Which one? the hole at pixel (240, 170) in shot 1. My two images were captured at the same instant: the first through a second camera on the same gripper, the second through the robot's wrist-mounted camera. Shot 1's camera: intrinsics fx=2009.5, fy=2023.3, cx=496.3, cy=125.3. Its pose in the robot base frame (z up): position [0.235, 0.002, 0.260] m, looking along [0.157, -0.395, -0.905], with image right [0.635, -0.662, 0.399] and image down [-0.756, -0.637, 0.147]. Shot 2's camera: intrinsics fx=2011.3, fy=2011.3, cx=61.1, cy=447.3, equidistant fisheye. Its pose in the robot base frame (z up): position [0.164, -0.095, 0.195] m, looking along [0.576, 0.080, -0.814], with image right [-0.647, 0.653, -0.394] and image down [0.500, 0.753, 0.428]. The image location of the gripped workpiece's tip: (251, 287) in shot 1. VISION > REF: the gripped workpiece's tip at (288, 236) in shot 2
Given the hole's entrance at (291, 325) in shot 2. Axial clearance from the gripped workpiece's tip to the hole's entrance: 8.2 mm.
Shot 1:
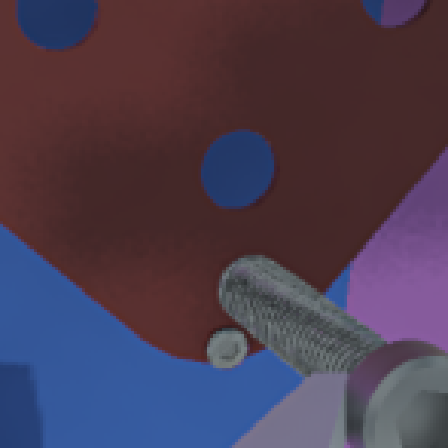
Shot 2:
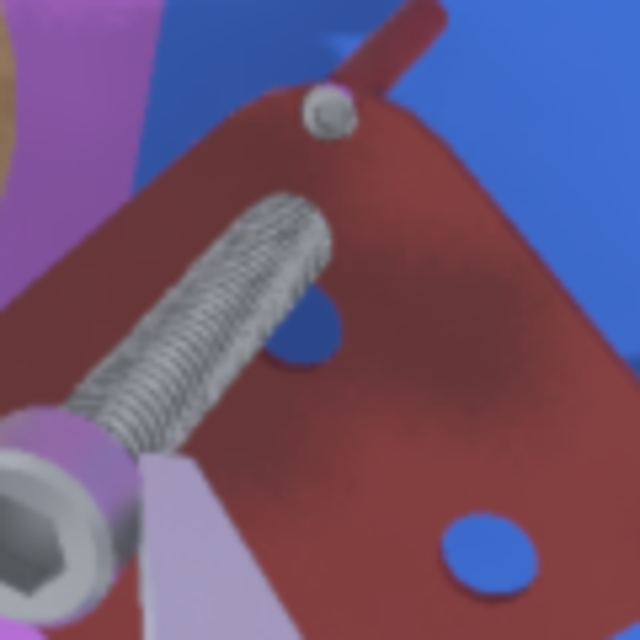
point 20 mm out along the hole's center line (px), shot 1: (293, 201)
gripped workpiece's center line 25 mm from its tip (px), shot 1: (320, 341)
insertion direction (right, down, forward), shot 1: [-0.40, -0.15, 0.91]
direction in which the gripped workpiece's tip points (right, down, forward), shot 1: [-0.40, -0.15, 0.91]
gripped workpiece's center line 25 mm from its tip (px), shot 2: (187, 350)
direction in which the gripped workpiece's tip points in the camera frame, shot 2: [0.39, -0.43, 0.81]
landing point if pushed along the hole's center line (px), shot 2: (315, 205)
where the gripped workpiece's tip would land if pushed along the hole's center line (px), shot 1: (231, 272)
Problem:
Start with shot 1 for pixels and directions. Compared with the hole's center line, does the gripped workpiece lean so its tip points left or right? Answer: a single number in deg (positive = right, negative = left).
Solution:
0.0
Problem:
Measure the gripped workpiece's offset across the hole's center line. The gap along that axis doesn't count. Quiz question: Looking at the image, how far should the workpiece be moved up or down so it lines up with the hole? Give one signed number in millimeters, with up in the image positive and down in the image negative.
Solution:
+12.0 mm
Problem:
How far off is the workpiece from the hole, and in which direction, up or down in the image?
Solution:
12.0 mm down
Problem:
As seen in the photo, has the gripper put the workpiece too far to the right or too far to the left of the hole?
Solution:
It has put it too far to the left.
